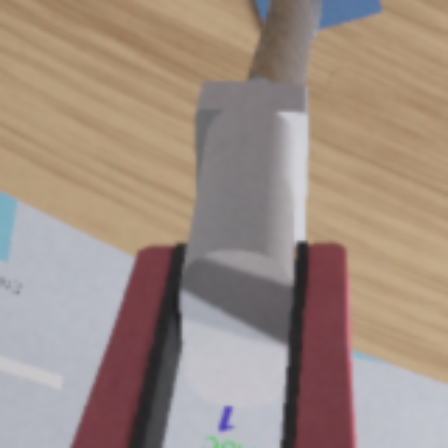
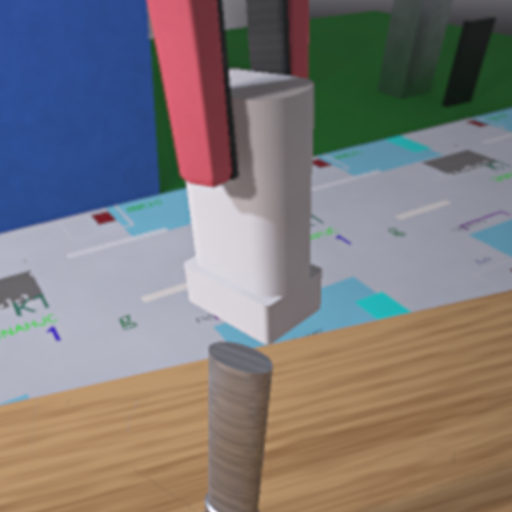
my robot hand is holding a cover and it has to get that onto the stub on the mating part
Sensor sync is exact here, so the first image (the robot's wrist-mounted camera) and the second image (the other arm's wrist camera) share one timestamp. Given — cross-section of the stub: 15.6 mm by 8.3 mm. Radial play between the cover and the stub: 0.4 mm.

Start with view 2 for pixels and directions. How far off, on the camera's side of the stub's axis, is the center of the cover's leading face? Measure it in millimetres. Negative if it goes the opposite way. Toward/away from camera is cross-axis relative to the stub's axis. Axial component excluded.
+1

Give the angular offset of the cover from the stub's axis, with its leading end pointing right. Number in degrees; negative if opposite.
+6

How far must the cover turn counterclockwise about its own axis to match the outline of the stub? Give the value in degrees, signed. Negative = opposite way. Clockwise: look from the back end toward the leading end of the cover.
+19

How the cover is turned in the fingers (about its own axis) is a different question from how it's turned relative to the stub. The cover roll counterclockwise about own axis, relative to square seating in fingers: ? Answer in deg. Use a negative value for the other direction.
-6

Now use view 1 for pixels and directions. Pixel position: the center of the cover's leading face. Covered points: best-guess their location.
(254, 148)

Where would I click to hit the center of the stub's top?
(269, 119)

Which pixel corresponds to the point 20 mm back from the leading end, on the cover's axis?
(246, 224)

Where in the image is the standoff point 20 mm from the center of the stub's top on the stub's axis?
(257, 174)

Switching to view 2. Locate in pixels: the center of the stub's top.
(240, 356)

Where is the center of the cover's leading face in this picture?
(252, 304)

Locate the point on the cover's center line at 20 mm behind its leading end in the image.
(247, 215)

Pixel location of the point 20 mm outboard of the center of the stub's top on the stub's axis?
(243, 283)

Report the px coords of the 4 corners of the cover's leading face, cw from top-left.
(187, 300), (240, 269), (323, 308), (268, 347)

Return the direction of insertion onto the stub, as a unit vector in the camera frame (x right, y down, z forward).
[0.02, 0.78, 0.62]

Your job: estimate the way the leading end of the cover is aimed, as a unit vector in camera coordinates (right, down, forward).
[0.11, 0.79, 0.60]

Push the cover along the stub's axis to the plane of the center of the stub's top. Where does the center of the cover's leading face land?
(249, 359)

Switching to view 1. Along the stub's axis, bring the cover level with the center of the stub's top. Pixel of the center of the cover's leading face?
(263, 108)
